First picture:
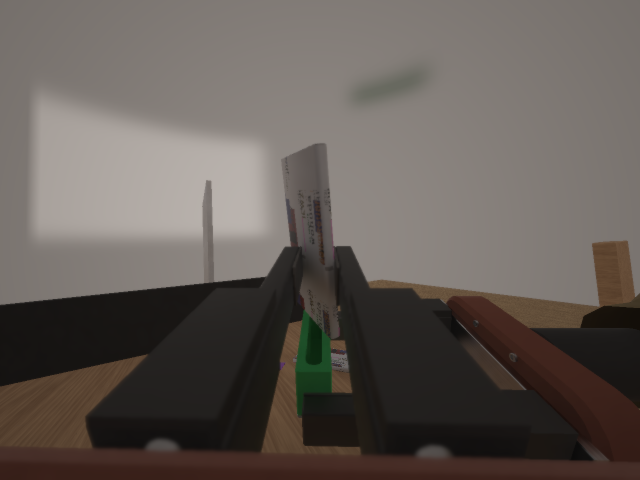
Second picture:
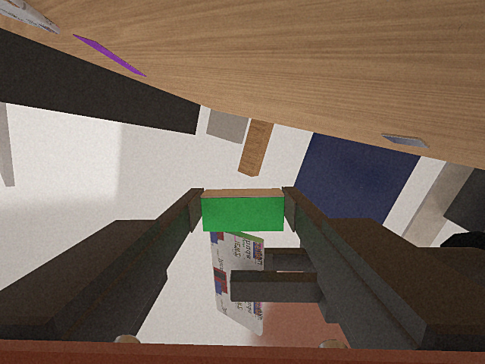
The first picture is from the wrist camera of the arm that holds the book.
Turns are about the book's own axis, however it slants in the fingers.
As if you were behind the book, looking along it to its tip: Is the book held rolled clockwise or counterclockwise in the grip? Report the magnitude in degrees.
28 degrees counterclockwise
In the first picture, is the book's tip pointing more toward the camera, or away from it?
away
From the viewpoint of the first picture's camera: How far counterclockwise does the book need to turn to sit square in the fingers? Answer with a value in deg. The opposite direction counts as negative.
-28
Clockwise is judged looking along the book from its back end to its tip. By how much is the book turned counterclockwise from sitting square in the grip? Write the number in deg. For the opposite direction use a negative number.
28
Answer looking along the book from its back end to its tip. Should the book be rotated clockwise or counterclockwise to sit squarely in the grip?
clockwise
